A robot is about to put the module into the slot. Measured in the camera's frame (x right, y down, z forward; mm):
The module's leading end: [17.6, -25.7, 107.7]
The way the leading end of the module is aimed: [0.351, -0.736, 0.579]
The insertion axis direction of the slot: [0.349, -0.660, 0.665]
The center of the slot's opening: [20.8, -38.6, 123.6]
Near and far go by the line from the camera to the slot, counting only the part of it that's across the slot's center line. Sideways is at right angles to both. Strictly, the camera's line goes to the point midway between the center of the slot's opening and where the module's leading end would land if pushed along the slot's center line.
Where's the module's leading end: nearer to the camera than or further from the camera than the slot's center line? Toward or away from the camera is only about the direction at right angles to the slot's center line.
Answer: nearer
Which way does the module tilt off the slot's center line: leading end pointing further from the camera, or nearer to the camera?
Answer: nearer
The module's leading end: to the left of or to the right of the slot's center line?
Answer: right
